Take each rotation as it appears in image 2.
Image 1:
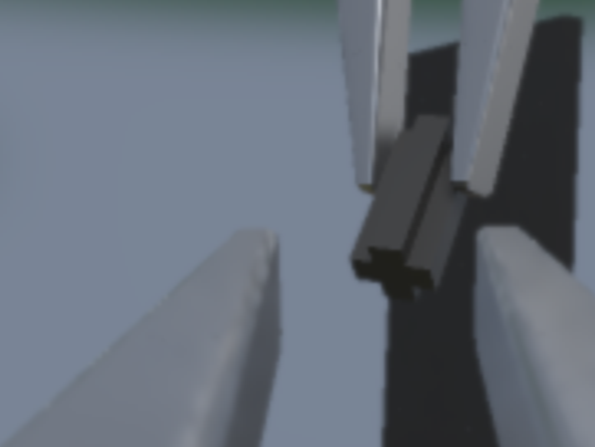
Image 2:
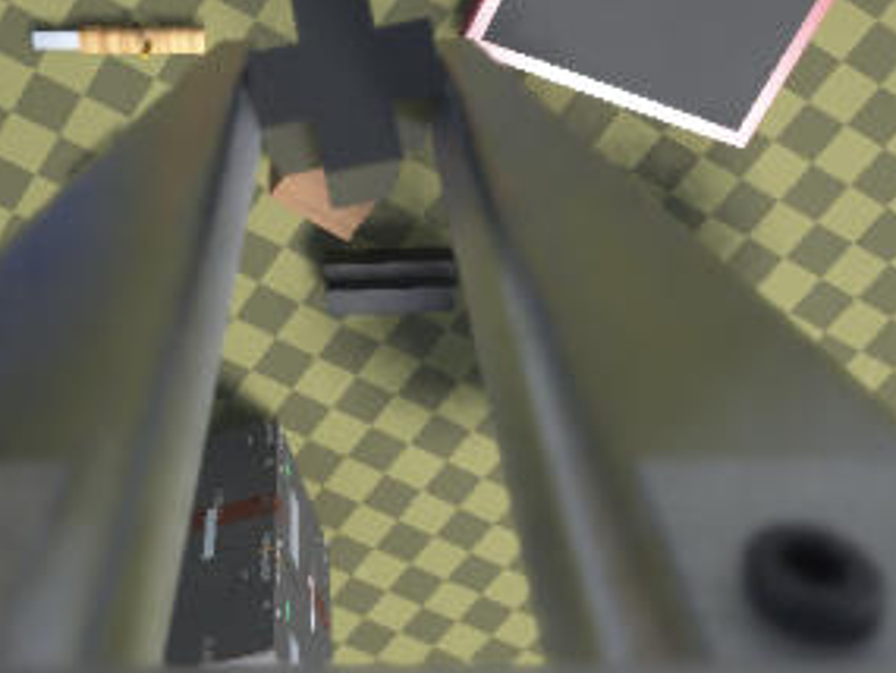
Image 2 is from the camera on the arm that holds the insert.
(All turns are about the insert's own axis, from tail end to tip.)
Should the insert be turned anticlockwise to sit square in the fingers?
No

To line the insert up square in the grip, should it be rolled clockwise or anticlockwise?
Clockwise
